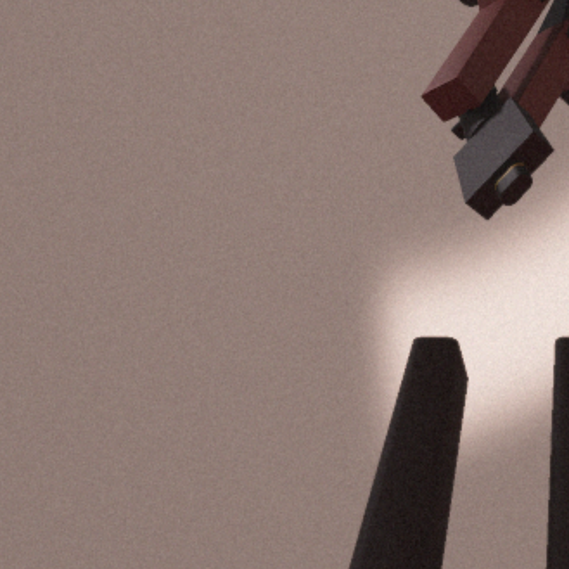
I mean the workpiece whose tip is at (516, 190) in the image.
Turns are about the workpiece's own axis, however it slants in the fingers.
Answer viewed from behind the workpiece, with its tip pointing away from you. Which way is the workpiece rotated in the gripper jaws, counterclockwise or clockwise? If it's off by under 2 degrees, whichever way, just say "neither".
Clockwise
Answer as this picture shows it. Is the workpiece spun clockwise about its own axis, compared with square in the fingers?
No
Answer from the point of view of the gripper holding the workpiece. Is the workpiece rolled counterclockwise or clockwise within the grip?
Clockwise
